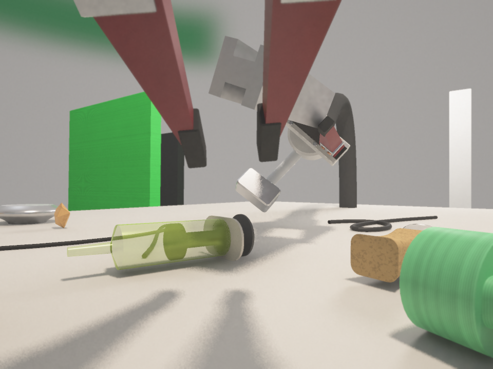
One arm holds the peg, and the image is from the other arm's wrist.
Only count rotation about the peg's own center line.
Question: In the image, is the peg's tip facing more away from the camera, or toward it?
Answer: Toward
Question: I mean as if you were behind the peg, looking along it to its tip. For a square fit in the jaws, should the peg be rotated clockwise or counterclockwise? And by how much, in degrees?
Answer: 21° counterclockwise
